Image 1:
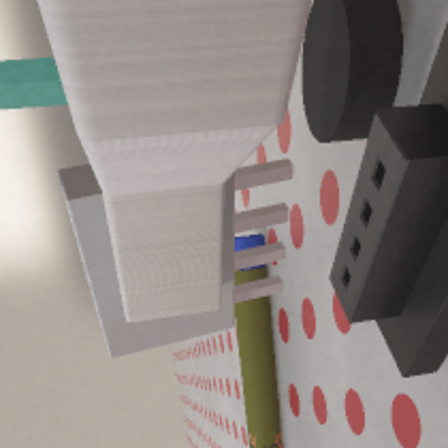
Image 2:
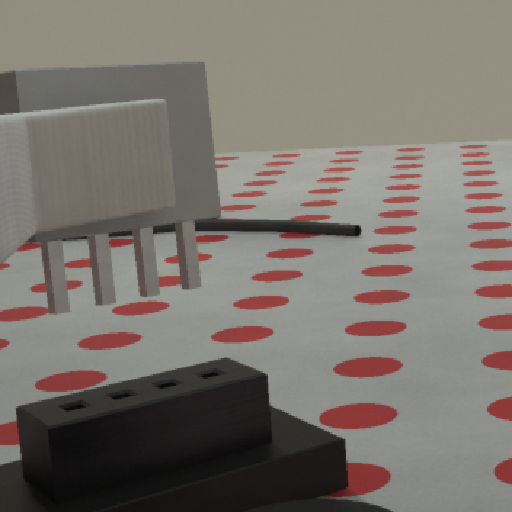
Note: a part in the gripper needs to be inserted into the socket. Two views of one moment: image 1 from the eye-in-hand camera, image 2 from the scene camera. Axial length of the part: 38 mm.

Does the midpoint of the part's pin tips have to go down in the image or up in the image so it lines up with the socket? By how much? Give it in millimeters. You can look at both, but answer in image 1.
Down, 1.4 mm

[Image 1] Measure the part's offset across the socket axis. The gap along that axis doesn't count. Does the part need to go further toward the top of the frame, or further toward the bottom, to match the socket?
Further toward the bottom

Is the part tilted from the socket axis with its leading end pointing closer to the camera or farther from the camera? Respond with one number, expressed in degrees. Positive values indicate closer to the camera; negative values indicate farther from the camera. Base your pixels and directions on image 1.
-4

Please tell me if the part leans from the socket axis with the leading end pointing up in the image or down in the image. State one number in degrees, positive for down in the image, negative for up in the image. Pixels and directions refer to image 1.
-5

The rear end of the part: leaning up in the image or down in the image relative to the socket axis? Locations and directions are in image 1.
Down

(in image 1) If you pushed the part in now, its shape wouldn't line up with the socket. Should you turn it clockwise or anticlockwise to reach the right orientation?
Turn it clockwise.

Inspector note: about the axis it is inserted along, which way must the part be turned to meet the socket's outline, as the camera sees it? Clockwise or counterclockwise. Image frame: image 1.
clockwise

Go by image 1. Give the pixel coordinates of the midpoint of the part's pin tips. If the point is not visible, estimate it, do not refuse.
[284, 231]

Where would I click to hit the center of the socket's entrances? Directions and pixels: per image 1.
[360, 230]

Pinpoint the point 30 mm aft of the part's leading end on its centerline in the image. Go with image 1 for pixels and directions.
[130, 266]

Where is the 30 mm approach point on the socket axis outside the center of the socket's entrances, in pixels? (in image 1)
[211, 249]

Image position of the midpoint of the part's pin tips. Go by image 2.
[128, 299]

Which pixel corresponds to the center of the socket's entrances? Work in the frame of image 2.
[144, 388]

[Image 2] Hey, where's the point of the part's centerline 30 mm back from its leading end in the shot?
[106, 116]

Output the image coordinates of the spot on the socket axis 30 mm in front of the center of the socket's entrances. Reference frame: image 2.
[127, 211]

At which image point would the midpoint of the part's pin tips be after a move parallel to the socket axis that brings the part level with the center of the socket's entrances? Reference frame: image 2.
[137, 391]

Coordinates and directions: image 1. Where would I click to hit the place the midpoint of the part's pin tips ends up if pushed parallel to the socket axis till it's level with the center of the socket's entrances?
[361, 222]
